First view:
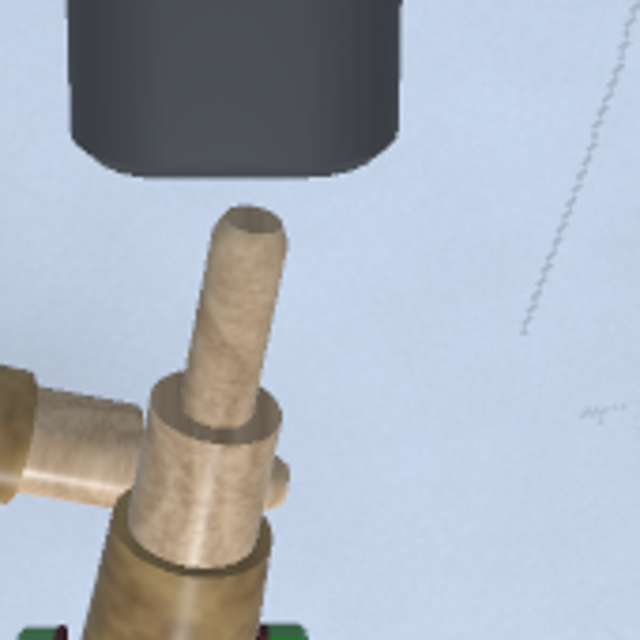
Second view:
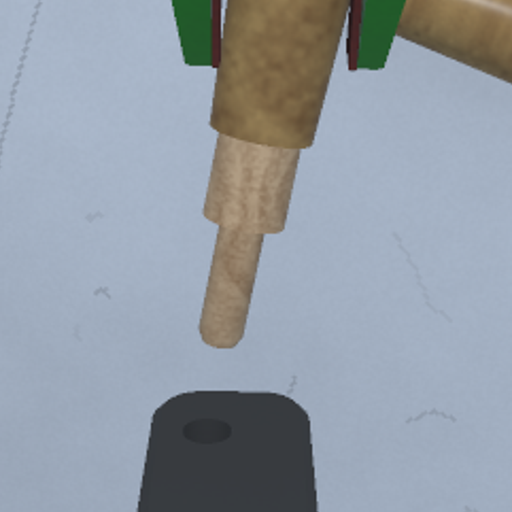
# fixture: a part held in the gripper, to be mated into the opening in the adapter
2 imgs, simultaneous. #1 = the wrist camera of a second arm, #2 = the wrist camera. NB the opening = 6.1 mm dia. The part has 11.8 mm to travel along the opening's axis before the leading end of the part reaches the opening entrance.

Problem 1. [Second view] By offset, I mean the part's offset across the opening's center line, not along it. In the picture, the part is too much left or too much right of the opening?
Too much right
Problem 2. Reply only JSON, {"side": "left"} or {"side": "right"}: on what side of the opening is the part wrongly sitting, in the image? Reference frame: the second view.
{"side": "right"}
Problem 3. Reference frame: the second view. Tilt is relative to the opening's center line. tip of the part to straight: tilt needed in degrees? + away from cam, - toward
+3.2°
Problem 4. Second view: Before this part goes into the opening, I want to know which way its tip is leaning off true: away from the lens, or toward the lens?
Toward the lens
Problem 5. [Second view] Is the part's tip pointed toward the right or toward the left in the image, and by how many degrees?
Toward the left, 10.1°
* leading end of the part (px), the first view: [253, 219]
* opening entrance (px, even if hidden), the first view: [272, 58]
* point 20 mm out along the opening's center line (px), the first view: [271, 325]
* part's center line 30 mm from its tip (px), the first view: [182, 573]
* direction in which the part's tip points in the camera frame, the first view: [0.18, -0.92, -0.36]
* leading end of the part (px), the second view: [219, 341]
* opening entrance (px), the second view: [207, 430]
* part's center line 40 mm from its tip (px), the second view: [286, 11]
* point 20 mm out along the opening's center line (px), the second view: [208, 277]
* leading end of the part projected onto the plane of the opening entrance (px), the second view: [217, 431]
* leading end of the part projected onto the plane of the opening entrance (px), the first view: [253, 58]
